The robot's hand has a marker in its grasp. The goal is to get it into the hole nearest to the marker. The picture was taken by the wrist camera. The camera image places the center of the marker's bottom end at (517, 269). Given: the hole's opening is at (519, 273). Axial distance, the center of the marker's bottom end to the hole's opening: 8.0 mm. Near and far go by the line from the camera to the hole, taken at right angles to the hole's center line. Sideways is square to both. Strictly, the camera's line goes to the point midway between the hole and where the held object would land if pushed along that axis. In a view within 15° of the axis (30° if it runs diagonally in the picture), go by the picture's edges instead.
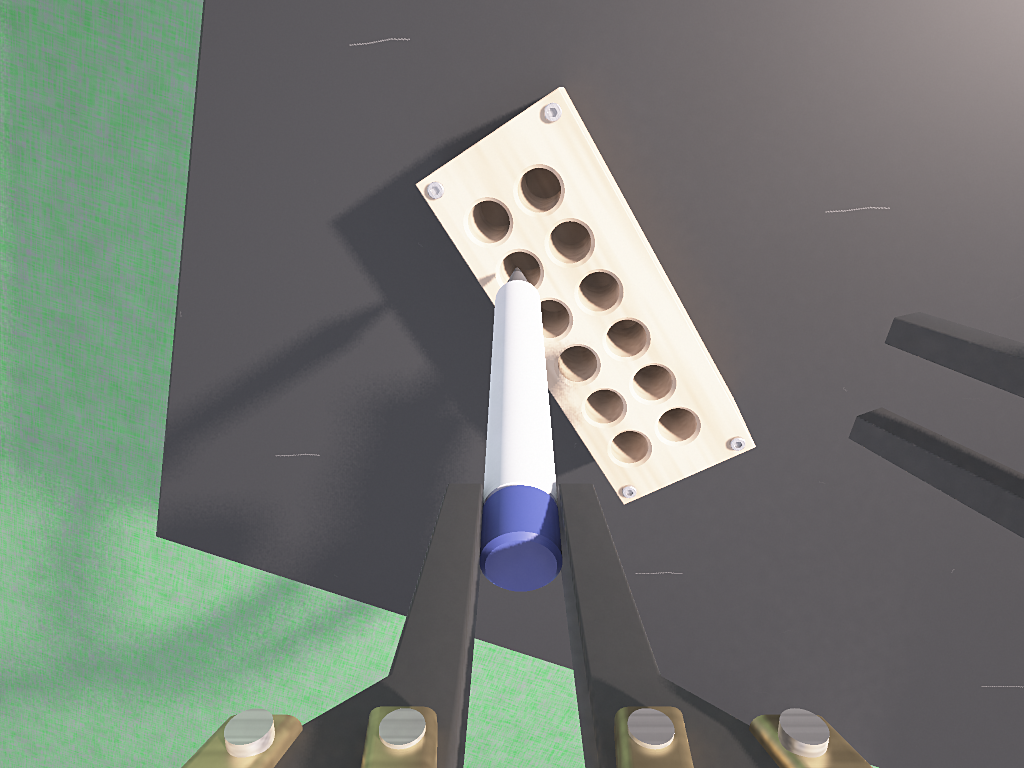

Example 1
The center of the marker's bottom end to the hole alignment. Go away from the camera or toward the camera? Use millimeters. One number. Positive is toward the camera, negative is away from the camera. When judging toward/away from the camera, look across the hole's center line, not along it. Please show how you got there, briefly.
Leading end at (517, 269), hole at (519, 273)
Gap along the axis ≈ 8.0 mm
Pushed straight in, it lands at (519, 263)
Its miss has a component of 8.6 px toward the camera
Scale that way ≈ 2.65 px/mm
Offset = 8.6 / 2.65 = 3.2 mm
So: -3.2

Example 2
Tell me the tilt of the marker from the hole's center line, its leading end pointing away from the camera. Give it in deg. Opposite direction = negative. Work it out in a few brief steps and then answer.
If it were straight, the marker would be seen about 16° from end-on
It's seen about 21° from end-on
Its back end leans 21 - 16 = 5° away from the camera, so its leading end points toward the camera
So: -5
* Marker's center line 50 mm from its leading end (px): (518, 332)
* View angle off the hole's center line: 16 degrees
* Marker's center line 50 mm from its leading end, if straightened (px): (499, 314)
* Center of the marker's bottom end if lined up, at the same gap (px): (517, 278)
